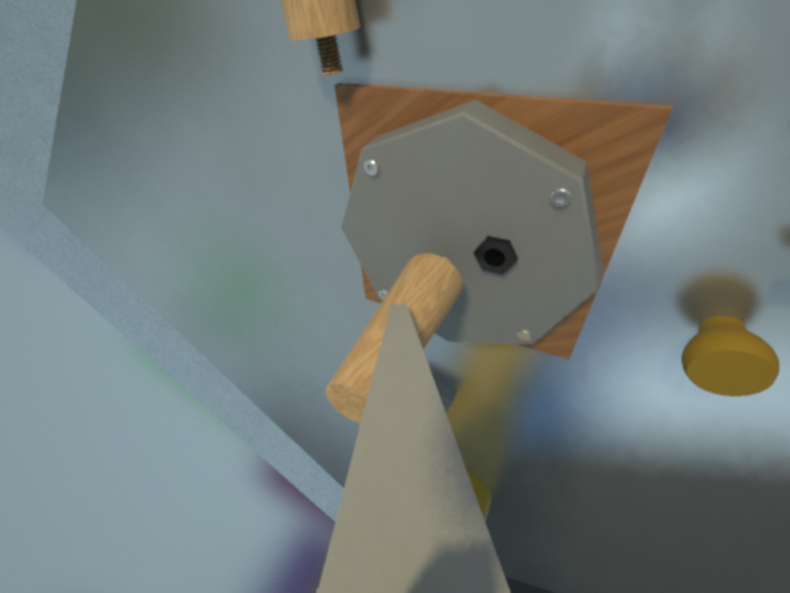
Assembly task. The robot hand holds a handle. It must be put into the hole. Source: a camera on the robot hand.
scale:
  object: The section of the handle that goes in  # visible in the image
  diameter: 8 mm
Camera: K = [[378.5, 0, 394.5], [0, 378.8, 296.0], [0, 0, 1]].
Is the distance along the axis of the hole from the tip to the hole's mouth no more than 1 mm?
Yes
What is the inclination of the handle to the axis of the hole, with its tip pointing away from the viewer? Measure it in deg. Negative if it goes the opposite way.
3
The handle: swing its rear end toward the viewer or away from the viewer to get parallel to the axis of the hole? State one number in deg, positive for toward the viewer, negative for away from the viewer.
-3
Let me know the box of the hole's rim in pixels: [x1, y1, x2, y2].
[483, 248, 505, 266]
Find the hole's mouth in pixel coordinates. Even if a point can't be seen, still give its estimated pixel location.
(494, 257)
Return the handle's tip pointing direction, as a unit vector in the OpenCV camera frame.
[0.44, -0.58, 0.68]
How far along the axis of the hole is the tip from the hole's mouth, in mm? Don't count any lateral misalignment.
0.6 mm
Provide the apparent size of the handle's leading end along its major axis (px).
18
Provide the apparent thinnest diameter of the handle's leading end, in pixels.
14
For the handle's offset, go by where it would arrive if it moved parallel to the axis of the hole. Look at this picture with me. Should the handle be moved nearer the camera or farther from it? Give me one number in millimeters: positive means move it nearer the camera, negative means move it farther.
+14.7 mm
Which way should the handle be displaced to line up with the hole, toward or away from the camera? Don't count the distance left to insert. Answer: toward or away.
toward
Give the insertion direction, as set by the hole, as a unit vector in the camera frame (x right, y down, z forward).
[0.44, -0.62, 0.65]
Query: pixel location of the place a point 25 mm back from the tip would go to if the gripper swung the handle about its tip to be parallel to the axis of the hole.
(420, 301)
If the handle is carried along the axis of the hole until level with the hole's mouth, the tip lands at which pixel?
(443, 263)
